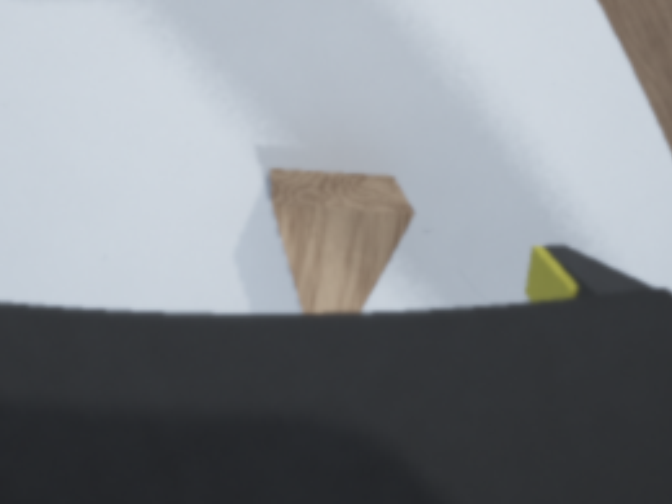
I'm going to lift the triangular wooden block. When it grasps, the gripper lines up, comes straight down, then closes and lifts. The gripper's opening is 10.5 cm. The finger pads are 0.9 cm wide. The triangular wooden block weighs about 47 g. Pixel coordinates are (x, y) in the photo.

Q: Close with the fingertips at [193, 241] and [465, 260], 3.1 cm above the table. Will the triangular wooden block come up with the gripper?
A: Yes.
